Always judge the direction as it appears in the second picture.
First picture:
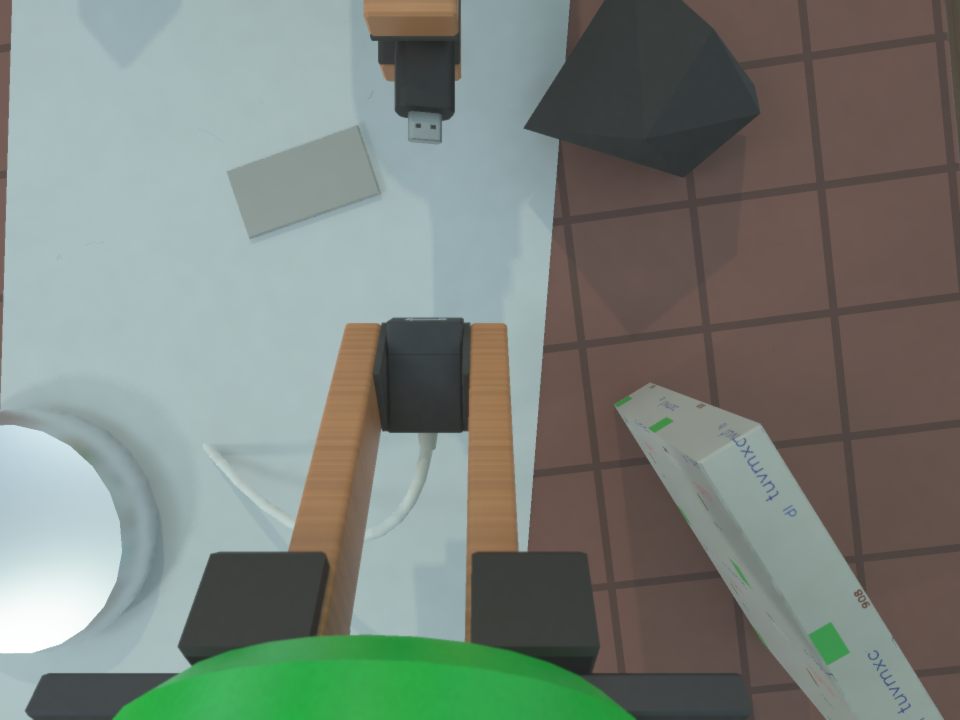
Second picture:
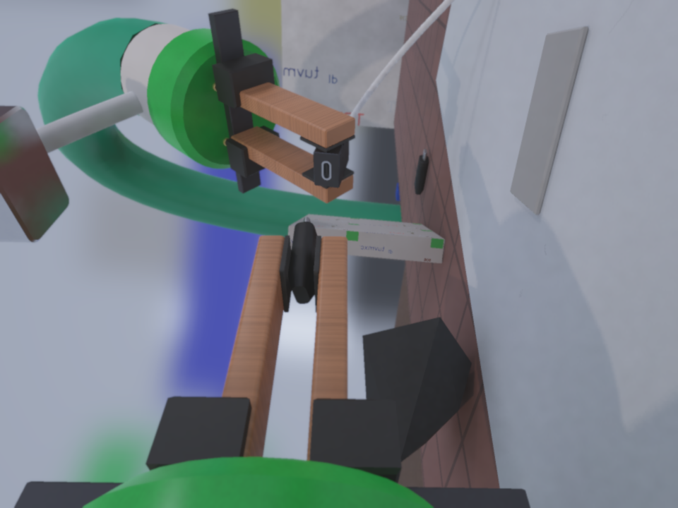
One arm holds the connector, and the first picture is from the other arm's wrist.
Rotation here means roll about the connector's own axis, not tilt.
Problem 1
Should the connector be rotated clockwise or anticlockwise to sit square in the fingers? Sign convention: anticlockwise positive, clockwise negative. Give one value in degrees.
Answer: -13
